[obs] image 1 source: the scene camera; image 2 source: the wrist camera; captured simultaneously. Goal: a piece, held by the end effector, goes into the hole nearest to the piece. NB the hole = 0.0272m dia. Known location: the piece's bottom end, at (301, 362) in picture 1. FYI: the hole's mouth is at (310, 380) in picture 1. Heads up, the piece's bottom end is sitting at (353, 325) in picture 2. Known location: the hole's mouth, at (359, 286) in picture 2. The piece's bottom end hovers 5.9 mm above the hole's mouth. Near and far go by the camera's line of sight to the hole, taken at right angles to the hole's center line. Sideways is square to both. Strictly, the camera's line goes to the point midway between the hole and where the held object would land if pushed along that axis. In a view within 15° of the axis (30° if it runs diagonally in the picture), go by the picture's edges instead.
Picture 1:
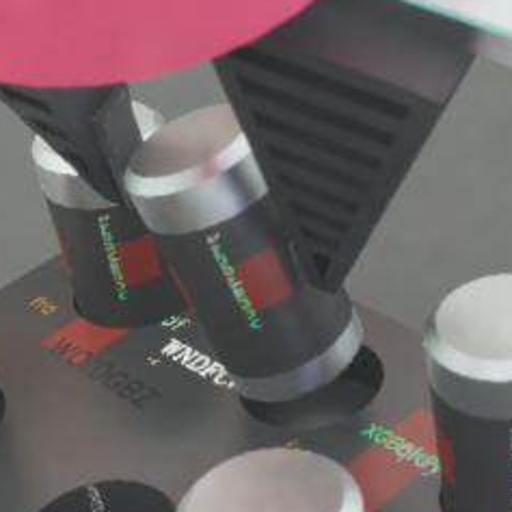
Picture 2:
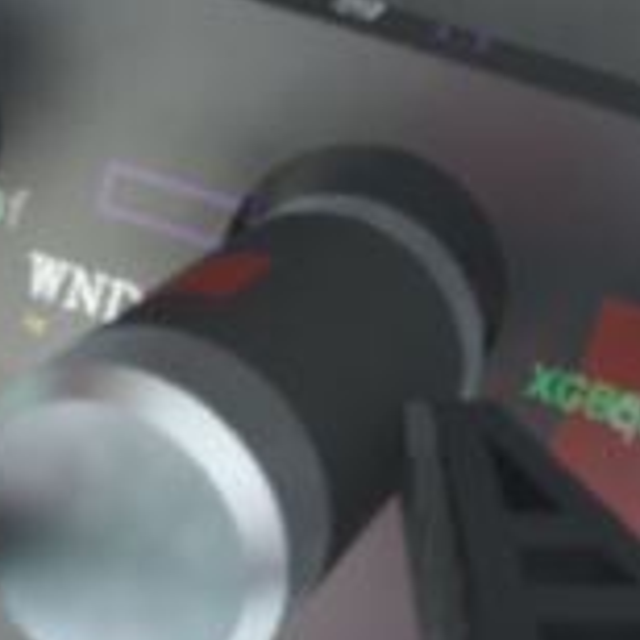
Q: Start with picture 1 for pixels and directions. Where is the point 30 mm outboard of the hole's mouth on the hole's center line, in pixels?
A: (285, 244)

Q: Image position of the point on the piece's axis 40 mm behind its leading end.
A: (207, 176)

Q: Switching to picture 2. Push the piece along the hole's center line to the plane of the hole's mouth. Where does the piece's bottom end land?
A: (360, 307)

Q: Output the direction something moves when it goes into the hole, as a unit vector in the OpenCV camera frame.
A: [0.20, -0.29, 0.93]

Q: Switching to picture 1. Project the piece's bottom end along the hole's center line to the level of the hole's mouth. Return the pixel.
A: (306, 387)

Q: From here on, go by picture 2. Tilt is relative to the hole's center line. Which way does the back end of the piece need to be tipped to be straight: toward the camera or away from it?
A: The back end needs to be tipped toward the camera.

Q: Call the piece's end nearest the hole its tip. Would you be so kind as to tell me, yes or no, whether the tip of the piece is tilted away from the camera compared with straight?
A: No

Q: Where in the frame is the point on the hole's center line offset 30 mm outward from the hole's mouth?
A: (314, 385)

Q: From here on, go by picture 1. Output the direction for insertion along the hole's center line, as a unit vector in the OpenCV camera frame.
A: [0.10, 0.75, 0.65]

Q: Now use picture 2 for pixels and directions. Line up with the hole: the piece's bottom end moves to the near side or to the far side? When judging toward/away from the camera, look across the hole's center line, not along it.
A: near side

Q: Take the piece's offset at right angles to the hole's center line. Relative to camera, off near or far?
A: Far

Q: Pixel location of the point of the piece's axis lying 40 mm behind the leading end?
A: (152, 504)

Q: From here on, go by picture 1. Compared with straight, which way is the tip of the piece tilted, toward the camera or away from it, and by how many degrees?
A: Toward the camera, 5°

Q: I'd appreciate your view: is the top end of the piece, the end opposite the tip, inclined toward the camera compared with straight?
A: No
